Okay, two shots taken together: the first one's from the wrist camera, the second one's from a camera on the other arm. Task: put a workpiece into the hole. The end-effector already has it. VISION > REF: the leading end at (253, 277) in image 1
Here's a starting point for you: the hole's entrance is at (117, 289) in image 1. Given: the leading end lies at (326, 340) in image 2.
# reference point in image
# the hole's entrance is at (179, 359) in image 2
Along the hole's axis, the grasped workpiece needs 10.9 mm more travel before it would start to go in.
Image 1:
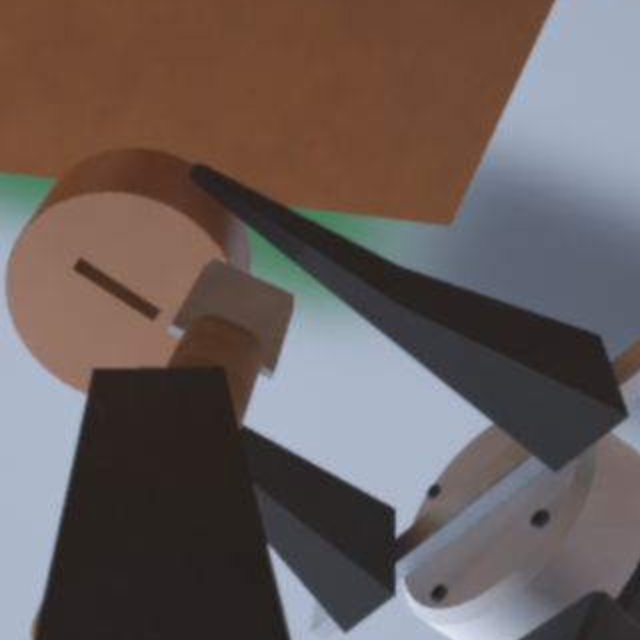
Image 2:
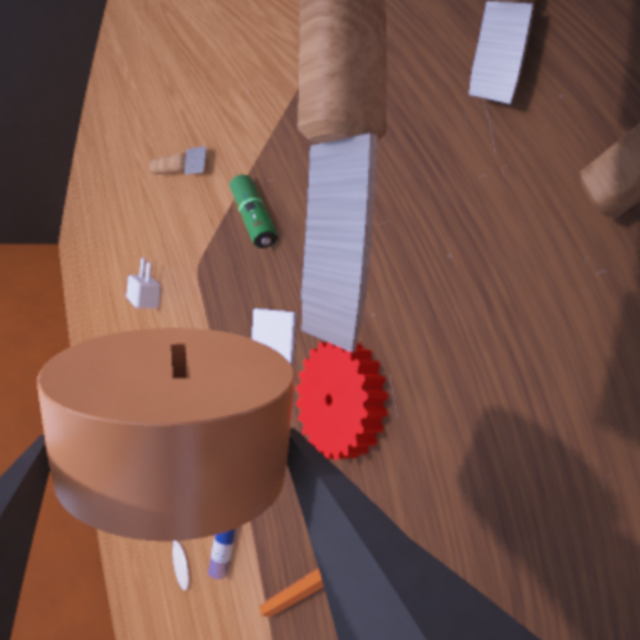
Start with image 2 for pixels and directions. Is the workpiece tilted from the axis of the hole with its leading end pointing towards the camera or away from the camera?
towards
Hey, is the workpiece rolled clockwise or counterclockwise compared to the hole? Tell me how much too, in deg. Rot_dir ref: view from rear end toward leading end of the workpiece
counterclockwise, 13°
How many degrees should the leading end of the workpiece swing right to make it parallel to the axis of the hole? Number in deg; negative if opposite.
2
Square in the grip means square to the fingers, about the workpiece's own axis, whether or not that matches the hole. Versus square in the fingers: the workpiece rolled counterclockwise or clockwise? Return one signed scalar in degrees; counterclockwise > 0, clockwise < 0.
-19
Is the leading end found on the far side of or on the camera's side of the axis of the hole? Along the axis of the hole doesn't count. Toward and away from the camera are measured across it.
camera's side
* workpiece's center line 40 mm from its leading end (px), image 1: (217, 361)
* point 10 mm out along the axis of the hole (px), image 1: (107, 311)
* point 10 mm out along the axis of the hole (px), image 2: (179, 315)
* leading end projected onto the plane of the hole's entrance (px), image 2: (320, 394)
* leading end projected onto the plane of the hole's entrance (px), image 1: (257, 253)
